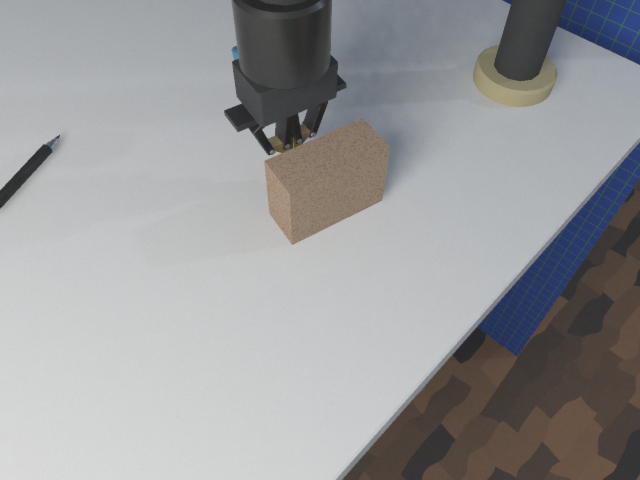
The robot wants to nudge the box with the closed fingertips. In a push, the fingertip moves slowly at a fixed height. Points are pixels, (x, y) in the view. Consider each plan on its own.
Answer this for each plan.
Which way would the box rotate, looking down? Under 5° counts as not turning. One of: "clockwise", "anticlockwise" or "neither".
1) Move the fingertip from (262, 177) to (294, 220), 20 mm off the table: anticlockwise
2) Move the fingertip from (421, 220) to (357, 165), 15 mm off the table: anticlockwise
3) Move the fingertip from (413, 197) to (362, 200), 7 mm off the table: anticlockwise
